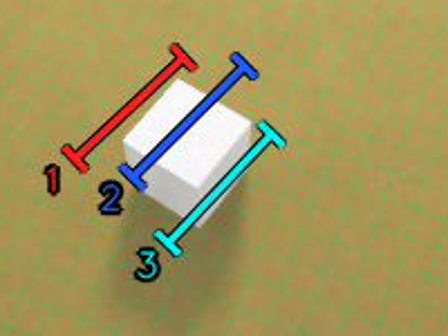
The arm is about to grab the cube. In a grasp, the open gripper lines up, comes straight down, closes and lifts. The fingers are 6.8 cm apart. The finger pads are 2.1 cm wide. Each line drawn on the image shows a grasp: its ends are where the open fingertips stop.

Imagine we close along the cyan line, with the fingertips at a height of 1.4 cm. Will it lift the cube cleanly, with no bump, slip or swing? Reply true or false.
true
